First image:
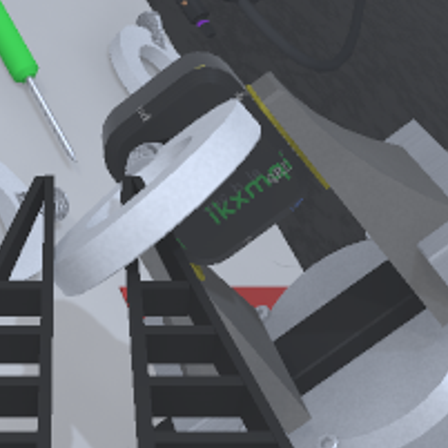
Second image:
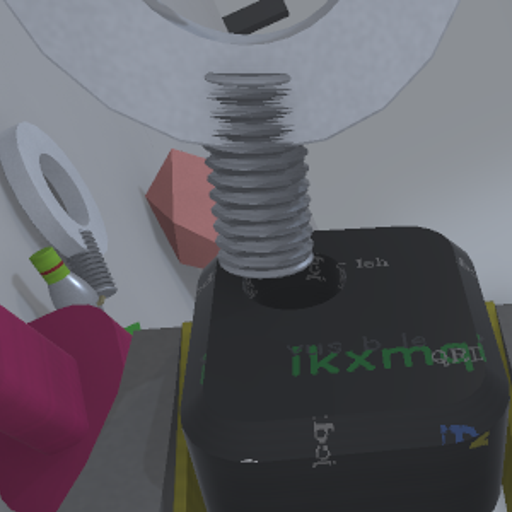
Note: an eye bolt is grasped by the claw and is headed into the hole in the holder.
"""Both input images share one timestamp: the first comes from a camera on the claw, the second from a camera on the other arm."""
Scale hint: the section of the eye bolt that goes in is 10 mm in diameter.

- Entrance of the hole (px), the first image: (170, 165)
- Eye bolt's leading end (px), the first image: (152, 167)
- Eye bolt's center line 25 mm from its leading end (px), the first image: (151, 188)
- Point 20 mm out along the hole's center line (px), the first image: (181, 201)
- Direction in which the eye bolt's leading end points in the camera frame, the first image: [0.09, -0.09, 0.99]
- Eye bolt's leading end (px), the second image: (267, 261)
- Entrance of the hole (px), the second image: (294, 279)
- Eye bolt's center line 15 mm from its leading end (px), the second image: (252, 111)
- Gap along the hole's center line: 1 mm
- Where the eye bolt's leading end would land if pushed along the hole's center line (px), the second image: (268, 269)
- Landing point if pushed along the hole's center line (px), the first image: (152, 165)

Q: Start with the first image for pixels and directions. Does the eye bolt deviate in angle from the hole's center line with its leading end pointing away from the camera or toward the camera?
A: Away

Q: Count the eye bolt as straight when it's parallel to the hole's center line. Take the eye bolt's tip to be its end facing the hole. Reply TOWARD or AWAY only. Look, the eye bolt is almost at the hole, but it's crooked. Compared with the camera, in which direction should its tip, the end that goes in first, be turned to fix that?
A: TOWARD

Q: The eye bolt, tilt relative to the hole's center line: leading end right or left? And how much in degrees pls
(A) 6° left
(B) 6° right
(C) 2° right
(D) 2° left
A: C

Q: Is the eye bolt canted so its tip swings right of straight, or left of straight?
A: Right

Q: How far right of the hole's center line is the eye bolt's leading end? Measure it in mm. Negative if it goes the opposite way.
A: -3
